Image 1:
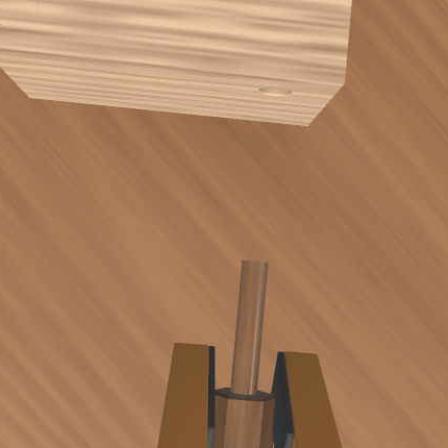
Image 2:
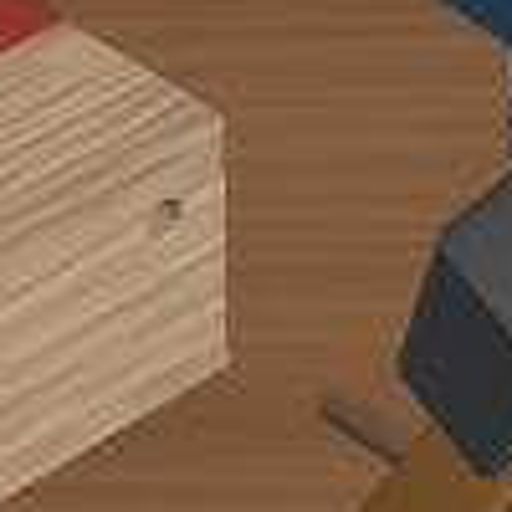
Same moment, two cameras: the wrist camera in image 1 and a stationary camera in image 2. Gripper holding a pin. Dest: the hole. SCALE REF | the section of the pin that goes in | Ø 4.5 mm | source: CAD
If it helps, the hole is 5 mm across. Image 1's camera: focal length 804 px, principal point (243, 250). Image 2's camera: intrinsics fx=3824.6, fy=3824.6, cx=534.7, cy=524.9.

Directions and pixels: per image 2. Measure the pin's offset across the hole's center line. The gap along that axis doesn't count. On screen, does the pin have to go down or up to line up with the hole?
Up
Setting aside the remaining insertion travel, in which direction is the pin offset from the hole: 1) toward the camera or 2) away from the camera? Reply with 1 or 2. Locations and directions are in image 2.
2
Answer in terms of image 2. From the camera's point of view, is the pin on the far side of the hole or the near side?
The far side
